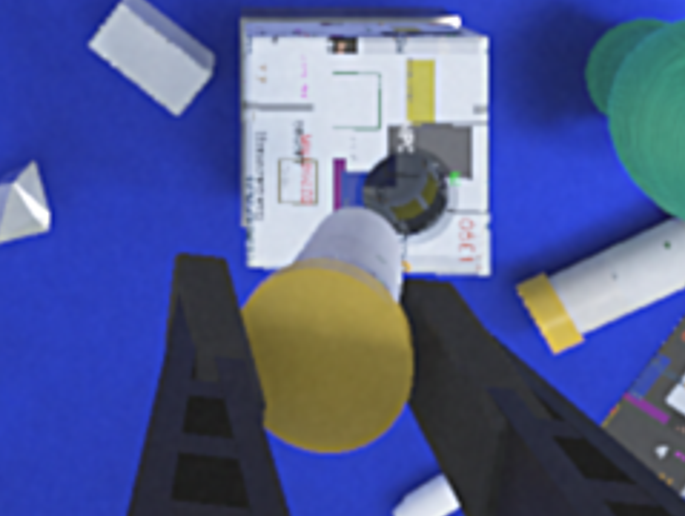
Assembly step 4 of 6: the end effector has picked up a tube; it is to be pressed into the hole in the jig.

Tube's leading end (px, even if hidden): [355, 252]
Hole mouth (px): [406, 195]
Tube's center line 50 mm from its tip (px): [342, 291]
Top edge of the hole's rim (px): [406, 153]
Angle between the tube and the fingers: 20 degrees
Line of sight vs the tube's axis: 8 degrees
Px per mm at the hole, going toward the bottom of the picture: 3.9
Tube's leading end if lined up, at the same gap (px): [450, 264]
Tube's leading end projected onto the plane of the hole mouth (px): [331, 186]
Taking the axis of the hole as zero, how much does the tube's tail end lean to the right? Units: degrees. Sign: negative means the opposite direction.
-8
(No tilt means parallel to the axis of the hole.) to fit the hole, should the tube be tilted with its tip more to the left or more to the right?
left
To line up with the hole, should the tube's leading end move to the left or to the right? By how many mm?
Right, 19 mm
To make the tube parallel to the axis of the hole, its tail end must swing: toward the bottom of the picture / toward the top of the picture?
Down
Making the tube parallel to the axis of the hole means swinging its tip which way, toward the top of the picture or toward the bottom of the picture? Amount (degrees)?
Up, 7 degrees
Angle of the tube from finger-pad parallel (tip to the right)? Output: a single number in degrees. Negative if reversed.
16
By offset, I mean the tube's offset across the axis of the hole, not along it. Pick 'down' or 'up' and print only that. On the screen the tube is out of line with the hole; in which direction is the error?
up
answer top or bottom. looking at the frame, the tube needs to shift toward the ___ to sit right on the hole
bottom
